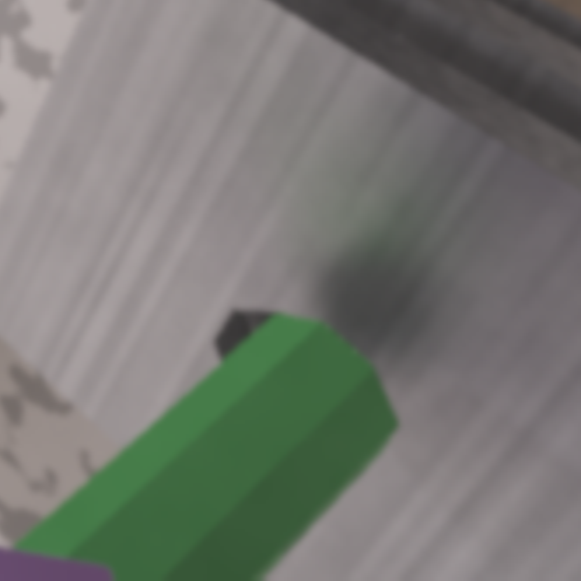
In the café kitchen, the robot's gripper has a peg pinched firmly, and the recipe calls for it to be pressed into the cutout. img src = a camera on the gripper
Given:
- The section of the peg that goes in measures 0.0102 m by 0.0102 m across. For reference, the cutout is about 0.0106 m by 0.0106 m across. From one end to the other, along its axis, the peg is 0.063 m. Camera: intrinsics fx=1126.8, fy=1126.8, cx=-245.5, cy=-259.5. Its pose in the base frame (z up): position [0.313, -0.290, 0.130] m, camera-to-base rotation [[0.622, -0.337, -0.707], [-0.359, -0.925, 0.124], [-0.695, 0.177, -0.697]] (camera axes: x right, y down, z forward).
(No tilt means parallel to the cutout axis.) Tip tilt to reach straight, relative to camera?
13.0° away from the camera.
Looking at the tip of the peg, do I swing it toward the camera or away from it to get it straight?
Away
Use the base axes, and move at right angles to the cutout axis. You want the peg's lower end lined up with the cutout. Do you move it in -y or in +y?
-y
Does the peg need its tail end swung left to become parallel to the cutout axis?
no
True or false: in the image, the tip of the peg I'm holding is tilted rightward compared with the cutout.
True
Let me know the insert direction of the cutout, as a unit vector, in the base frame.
[0.00, 0.00, -1.00]
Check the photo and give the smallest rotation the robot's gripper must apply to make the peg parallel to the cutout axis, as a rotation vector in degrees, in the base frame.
[-2, 16, 0]
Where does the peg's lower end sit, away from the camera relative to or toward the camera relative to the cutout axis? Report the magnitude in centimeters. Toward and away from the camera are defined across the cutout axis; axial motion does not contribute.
toward, 0.73 cm
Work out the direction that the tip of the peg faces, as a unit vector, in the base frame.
[0.28, 0.03, -0.96]
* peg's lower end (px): (332, 376)
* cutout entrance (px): (280, 371)
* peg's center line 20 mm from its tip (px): (163, 540)
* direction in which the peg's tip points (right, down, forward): [0.83, -0.29, 0.48]
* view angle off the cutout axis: 41.8°
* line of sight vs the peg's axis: 54.1°
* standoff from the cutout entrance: 0.49 cm
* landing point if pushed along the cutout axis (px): (353, 341)
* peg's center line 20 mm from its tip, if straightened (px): (228, 552)
